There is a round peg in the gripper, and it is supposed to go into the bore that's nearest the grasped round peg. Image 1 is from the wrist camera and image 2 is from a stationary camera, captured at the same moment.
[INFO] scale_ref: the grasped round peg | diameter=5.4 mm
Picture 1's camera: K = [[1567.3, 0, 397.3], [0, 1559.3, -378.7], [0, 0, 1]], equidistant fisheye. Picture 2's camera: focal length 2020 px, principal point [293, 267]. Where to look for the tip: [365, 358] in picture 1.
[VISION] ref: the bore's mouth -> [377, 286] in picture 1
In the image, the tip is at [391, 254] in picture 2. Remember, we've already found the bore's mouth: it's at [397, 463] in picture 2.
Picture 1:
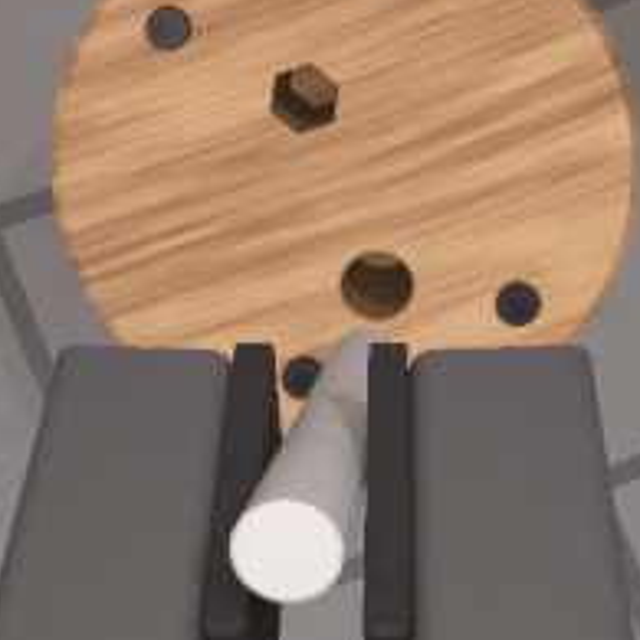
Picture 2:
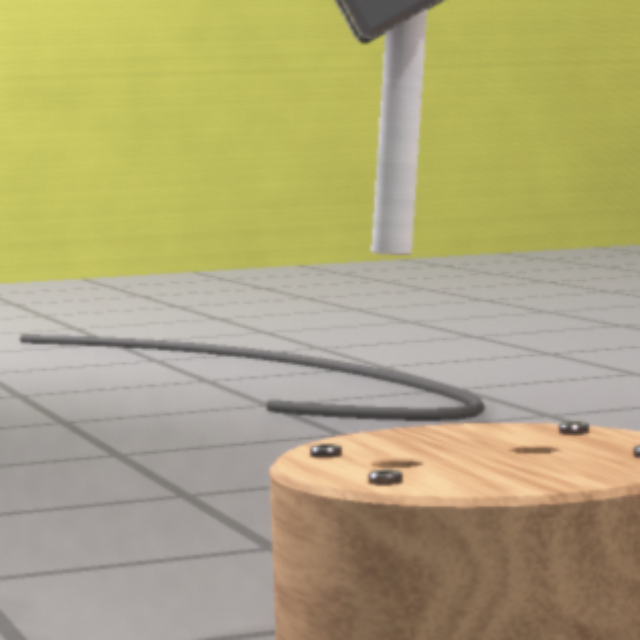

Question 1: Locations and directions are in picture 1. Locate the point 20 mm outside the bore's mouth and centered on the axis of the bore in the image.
[372, 333]
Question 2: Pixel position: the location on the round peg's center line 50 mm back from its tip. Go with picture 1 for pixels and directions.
[303, 510]
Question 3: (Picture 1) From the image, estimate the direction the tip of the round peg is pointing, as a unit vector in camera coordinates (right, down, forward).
[0.04, 0.30, 0.95]
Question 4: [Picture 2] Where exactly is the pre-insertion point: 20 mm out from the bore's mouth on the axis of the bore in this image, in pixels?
[393, 319]
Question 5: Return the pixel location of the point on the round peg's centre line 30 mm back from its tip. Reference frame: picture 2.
[405, 35]
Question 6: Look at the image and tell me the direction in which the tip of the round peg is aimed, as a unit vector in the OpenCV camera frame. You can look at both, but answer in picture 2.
[-0.06, 1.00, 0.04]
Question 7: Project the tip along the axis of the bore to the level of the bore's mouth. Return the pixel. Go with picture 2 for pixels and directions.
[397, 462]
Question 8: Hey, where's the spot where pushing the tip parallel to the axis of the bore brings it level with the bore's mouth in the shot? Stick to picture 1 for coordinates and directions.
[373, 286]
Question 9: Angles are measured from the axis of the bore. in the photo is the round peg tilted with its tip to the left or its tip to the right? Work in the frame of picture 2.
left
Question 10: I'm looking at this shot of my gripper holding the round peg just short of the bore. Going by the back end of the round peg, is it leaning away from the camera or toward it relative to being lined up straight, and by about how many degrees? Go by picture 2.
Away from the camera, 2°
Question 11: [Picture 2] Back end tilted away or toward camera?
away
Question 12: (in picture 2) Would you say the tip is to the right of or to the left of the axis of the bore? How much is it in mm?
0.0 mm
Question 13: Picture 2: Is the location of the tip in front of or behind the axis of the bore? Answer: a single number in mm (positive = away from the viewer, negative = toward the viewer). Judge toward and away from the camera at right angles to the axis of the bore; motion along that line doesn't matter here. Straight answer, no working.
0.4
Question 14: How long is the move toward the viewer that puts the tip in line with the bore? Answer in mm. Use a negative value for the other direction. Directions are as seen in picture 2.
0.4
